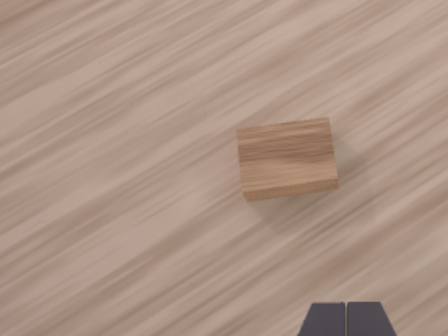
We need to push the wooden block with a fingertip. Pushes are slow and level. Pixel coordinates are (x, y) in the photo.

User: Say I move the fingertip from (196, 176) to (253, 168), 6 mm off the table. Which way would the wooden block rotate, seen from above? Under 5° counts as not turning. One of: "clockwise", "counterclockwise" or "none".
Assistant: none
